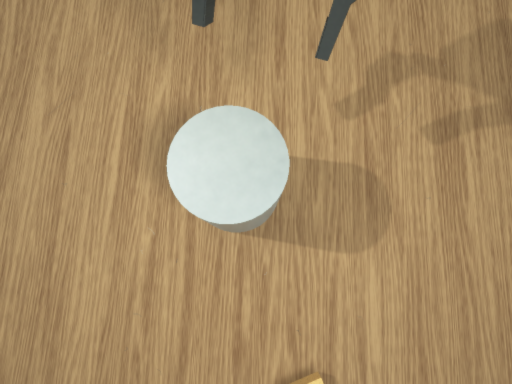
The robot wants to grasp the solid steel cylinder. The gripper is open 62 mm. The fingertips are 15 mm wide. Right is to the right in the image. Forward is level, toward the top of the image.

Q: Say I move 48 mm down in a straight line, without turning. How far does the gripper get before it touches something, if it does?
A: All the way
